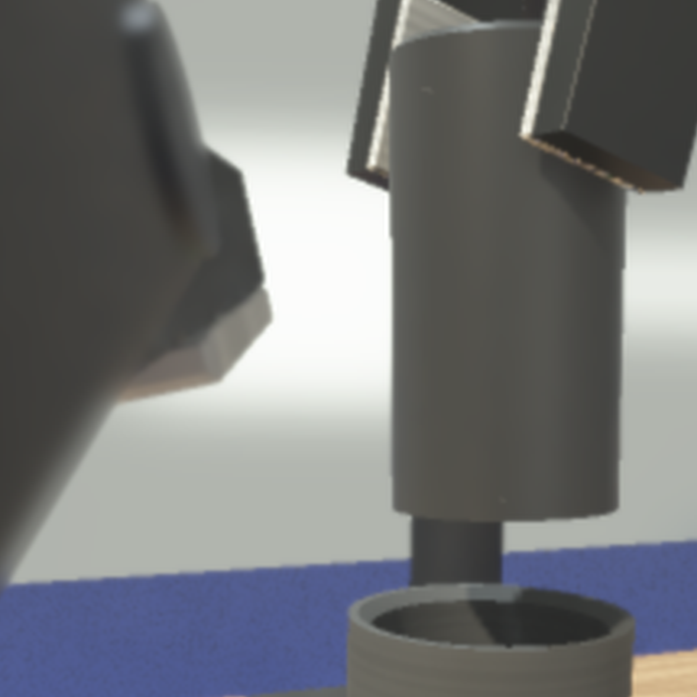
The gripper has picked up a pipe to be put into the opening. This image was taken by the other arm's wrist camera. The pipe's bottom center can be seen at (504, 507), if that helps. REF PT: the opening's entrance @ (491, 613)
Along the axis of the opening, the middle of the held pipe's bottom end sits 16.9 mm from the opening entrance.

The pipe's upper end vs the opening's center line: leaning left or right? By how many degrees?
left, 1°
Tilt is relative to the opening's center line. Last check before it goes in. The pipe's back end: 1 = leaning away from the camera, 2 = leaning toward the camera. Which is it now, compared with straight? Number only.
1
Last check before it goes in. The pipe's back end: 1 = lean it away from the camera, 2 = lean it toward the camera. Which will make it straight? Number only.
2
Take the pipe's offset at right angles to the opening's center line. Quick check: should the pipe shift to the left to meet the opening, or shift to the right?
It should shift to the left.
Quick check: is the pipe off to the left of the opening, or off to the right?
It's off to the right.
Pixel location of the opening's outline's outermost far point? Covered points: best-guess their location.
(492, 588)
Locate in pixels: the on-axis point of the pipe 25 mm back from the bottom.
(506, 337)
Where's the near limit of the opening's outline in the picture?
(489, 643)
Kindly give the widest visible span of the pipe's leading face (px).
226 px
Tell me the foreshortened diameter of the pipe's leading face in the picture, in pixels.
27 px
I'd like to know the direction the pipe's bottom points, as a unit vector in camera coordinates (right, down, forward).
[0.01, 0.98, 0.19]
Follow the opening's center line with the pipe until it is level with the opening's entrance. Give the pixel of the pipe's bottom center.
(500, 617)
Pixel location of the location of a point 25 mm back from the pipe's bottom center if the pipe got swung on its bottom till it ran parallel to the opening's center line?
(510, 337)
